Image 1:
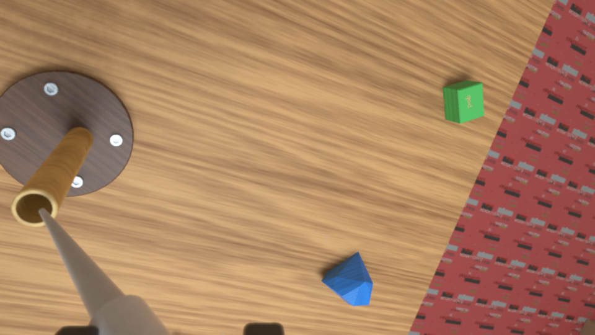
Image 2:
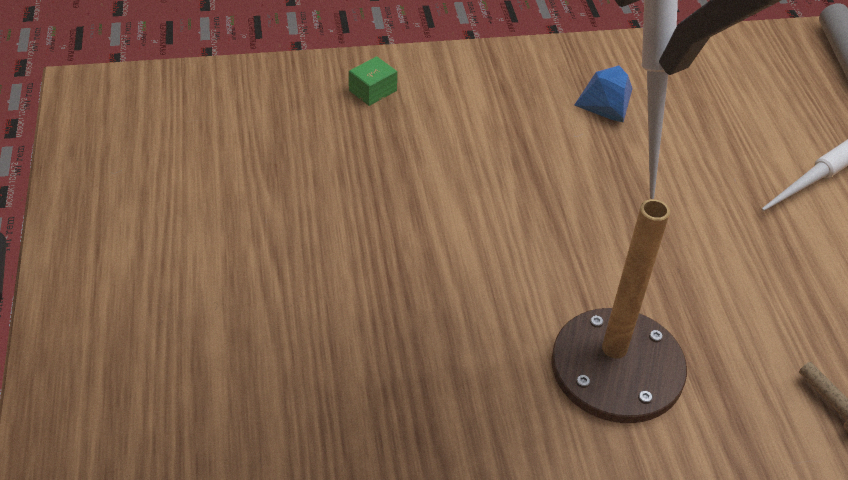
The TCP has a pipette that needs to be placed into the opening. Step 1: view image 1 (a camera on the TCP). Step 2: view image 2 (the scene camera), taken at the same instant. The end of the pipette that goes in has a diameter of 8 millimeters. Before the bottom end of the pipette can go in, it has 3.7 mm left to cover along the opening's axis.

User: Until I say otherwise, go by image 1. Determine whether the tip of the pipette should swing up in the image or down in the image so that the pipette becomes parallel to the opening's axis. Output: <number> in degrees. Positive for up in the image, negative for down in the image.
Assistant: -9

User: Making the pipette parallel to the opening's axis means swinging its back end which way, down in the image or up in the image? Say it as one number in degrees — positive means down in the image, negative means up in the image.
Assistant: -9

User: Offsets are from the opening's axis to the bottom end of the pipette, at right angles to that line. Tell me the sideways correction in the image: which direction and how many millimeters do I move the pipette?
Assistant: Left, 2.7 mm

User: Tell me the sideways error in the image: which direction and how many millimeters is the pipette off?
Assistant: Right, 2.7 mm

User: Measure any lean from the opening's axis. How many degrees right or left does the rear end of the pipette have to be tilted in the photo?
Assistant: 24° left.
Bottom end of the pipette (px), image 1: (42, 210)
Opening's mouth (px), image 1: (34, 208)
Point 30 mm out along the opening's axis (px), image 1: (1, 259)
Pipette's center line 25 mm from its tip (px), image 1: (73, 255)
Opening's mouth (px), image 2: (655, 209)
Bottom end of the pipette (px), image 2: (652, 198)
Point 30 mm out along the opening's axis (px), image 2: (672, 151)
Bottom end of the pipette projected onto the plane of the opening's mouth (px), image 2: (650, 205)
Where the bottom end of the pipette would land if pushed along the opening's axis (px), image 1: (45, 205)

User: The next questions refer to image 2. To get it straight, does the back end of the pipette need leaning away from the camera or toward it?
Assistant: Toward the camera

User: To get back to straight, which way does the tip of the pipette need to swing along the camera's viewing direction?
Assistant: Away from the camera
